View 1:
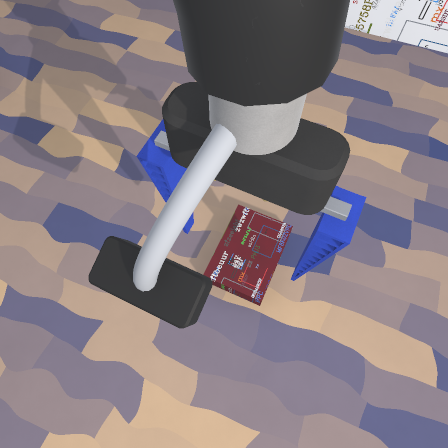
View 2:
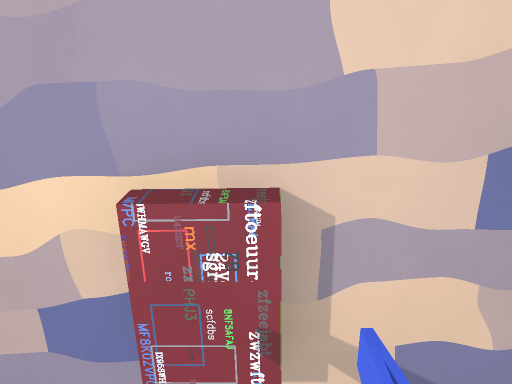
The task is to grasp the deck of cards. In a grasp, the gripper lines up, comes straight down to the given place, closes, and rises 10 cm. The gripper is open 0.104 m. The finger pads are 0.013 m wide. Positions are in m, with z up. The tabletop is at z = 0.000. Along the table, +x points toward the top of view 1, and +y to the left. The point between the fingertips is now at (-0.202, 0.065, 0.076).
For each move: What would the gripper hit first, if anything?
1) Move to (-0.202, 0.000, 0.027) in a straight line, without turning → Nothing
